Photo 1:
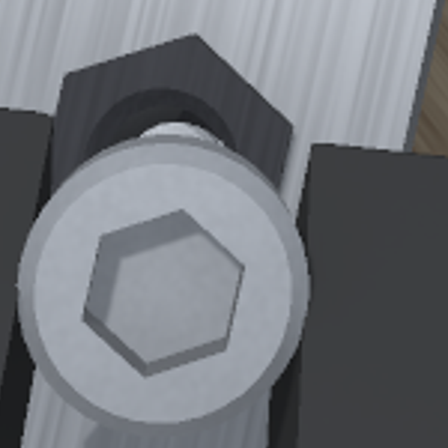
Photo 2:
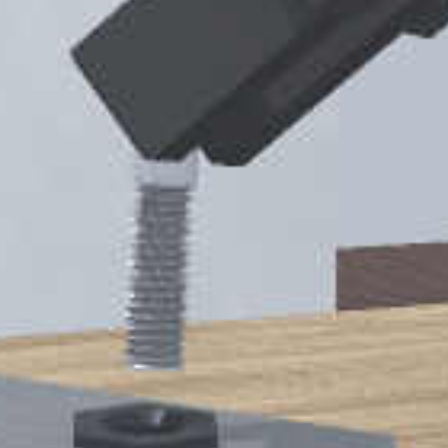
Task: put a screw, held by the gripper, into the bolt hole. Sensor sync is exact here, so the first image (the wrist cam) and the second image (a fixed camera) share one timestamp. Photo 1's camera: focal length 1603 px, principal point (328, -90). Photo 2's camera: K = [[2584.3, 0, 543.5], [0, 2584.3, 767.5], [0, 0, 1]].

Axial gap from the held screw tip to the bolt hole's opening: 9 mm
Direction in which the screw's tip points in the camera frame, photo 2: [-0.10, 0.97, 0.23]
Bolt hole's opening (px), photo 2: (145, 422)

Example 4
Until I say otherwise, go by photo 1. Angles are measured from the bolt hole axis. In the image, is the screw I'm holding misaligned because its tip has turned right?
No
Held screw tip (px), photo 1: (177, 178)
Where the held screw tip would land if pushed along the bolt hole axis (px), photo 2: (153, 418)

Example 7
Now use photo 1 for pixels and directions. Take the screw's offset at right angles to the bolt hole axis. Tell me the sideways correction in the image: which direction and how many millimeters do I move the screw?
Left, 4 mm

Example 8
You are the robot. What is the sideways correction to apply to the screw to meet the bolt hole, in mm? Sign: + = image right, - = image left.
-4 mm
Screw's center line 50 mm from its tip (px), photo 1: (168, 255)
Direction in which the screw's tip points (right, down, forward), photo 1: [-0.08, 0.06, 1.00]

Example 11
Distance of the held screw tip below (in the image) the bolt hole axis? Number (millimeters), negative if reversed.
0
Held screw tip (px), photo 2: (152, 368)
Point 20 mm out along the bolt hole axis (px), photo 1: (121, 183)
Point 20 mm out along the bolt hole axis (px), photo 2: (144, 315)

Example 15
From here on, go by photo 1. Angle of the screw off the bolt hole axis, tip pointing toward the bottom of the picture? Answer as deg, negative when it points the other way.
-1
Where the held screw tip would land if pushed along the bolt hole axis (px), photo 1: (193, 171)
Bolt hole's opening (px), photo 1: (161, 167)

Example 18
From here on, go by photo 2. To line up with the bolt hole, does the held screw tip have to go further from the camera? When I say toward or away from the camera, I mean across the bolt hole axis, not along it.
No

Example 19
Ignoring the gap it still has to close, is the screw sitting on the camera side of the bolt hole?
No
